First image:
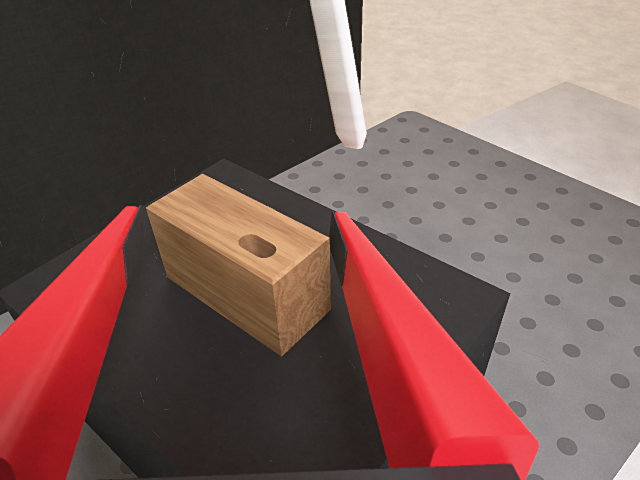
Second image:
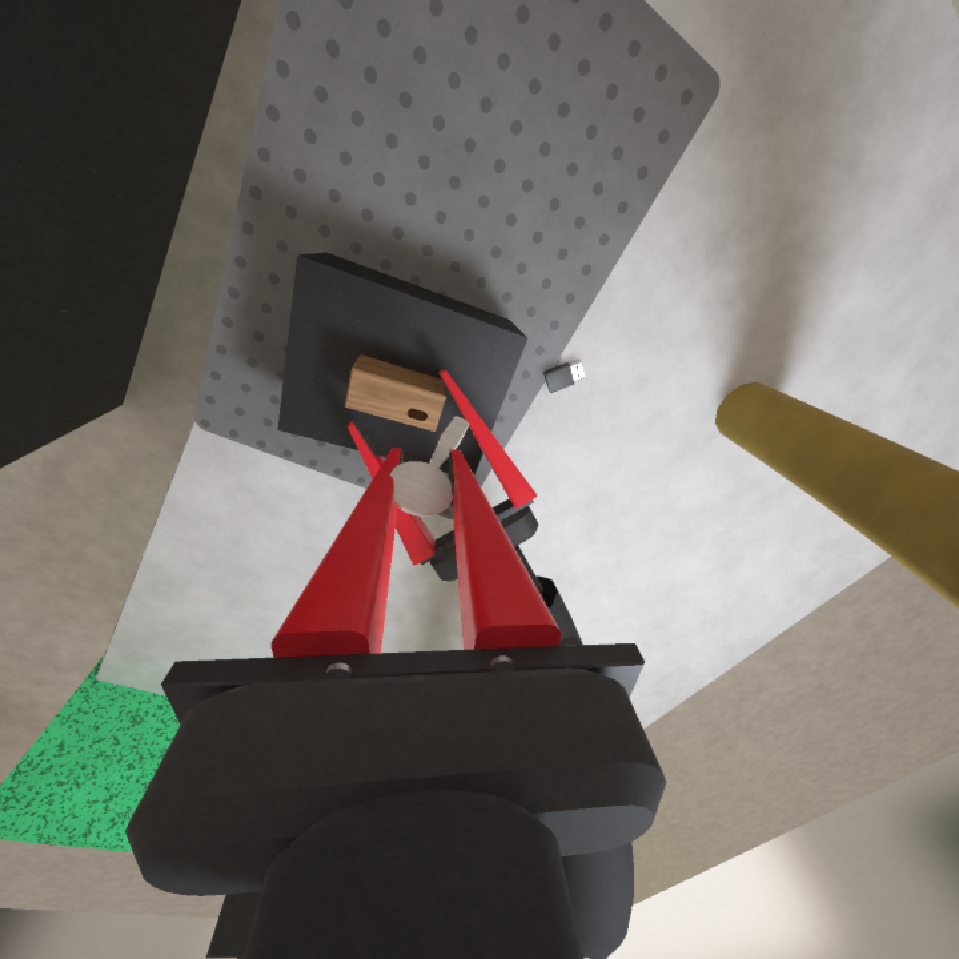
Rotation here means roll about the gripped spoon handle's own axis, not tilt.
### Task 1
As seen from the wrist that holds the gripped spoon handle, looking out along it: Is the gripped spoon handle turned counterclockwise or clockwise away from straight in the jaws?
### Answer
clockwise
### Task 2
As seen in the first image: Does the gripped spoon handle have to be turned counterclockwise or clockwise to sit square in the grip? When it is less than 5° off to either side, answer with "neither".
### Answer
counterclockwise
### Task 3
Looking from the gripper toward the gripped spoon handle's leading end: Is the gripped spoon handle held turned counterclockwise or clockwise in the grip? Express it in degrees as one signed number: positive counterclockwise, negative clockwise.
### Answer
-22
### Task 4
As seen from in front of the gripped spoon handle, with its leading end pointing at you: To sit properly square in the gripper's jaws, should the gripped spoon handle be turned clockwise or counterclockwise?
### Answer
clockwise
